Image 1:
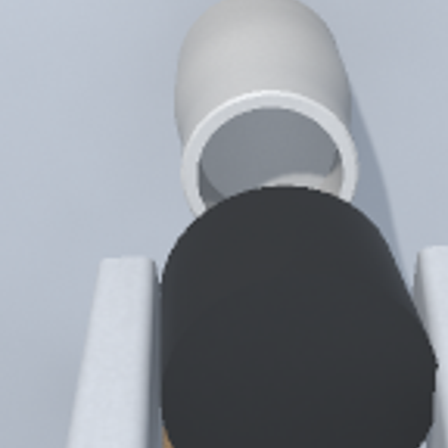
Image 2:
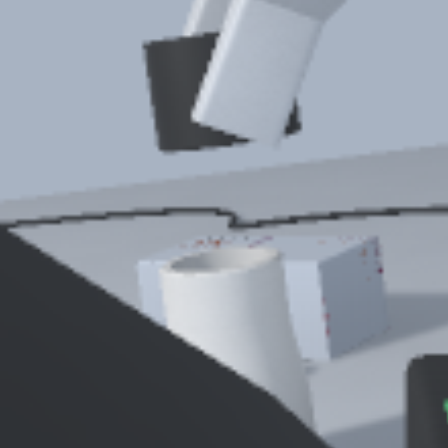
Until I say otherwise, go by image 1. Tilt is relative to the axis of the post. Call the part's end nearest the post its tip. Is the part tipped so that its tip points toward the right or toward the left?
Its tip points toward the left.
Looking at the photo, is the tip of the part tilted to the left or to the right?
To the left.
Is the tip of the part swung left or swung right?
It's swung left.
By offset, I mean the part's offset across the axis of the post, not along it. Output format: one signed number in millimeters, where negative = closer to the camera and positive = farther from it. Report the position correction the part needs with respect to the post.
-5
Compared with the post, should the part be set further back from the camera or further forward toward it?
Further forward
